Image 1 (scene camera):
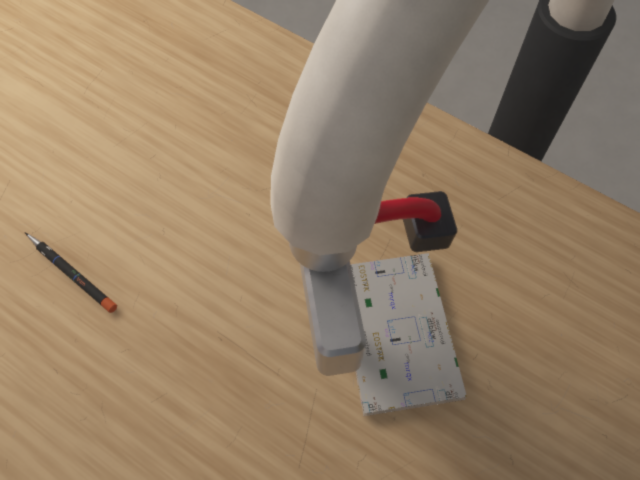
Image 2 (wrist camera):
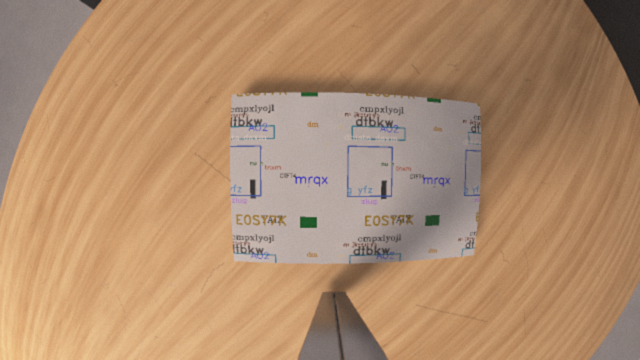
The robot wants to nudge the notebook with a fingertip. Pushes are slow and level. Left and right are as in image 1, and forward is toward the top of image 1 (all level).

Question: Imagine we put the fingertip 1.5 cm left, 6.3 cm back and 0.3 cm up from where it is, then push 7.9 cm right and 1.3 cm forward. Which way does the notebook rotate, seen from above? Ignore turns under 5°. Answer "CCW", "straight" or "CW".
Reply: CCW
